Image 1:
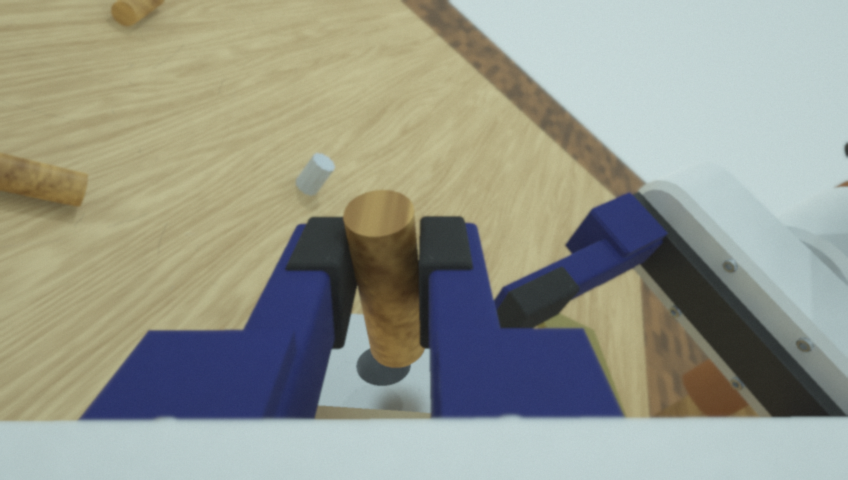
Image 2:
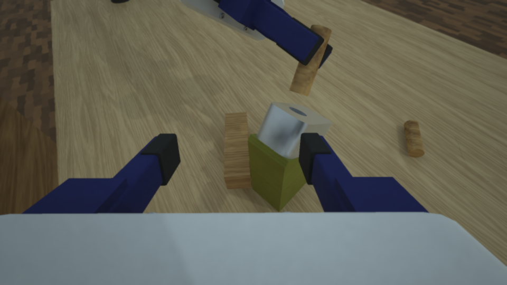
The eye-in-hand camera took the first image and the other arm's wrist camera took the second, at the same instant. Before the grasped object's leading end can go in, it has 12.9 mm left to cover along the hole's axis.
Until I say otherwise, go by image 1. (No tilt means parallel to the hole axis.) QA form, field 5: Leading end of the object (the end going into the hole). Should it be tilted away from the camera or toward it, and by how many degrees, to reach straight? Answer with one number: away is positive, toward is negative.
-8°
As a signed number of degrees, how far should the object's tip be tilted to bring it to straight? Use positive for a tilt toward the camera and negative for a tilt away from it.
+8°
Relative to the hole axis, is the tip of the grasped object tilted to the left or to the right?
Right
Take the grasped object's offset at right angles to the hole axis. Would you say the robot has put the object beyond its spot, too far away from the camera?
No
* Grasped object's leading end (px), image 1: [398, 343]
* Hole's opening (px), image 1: [383, 364]
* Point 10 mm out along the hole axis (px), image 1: [382, 339]
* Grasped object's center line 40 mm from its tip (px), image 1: [381, 233]
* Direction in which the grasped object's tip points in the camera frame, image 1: [0.06, 0.72, 0.69]
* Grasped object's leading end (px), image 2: [298, 93]
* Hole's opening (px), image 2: [297, 111]
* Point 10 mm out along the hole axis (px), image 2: [303, 99]
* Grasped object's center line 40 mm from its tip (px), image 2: [318, 38]
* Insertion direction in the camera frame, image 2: [-0.39, 0.84, 0.37]
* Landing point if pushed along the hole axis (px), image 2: [290, 108]
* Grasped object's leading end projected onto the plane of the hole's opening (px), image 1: [399, 376]
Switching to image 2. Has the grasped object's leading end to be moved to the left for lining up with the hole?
No
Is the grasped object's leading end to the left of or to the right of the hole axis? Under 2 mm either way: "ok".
Left
